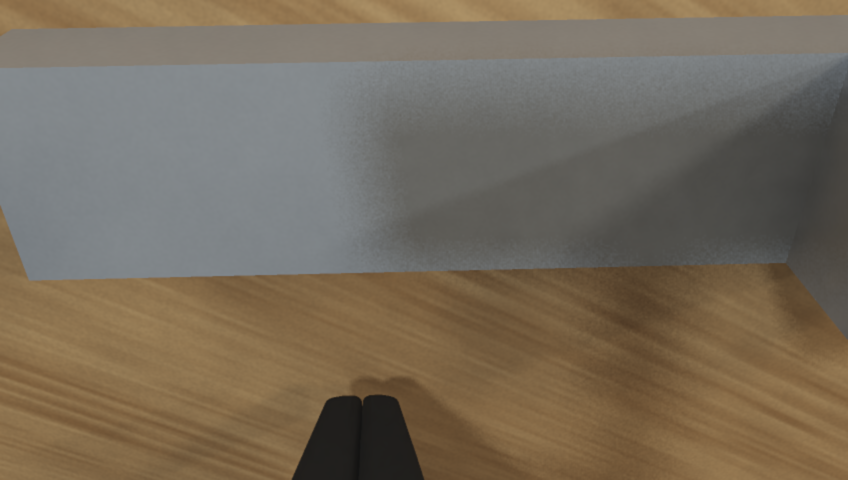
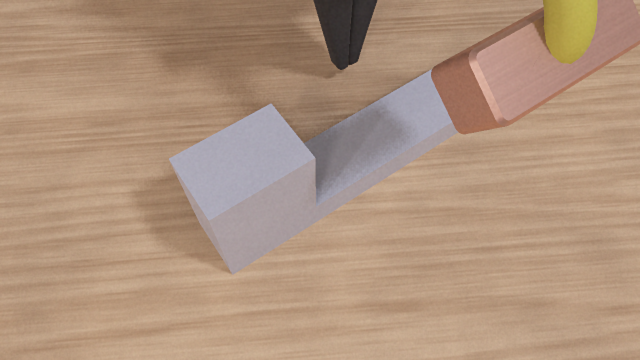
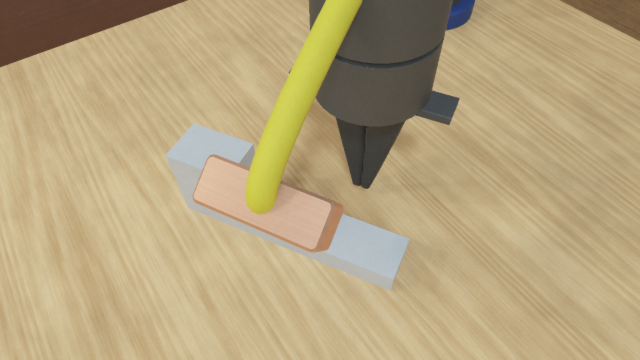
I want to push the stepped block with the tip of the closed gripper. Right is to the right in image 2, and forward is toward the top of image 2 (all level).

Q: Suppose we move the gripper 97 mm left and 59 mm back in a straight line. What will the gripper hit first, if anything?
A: Nothing
